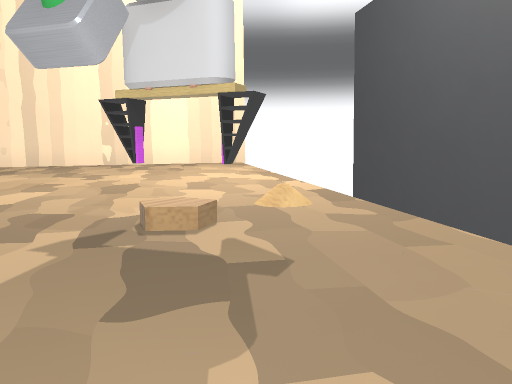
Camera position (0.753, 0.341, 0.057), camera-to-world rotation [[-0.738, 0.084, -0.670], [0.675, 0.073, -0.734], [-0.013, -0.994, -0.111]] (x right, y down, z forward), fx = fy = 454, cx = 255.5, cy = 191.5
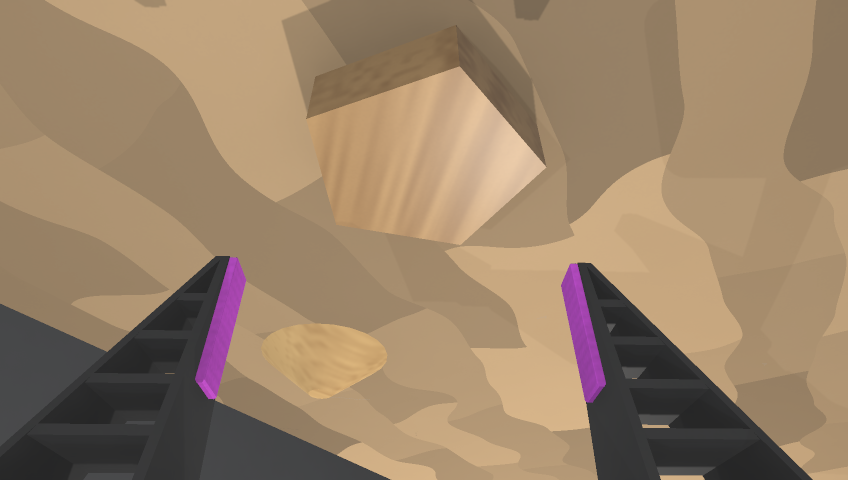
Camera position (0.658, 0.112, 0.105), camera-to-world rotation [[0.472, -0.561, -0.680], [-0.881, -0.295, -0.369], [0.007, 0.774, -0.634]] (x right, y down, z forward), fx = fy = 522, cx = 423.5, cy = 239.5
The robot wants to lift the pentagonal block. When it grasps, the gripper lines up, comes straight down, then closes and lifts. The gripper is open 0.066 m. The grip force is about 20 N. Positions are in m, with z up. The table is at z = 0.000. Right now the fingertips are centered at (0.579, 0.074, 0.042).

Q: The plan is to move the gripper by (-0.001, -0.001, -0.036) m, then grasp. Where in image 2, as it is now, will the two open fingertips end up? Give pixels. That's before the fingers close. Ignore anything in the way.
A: (276, 153) and (539, 159)

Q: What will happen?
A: It's held firmly, and lifts cleanly.
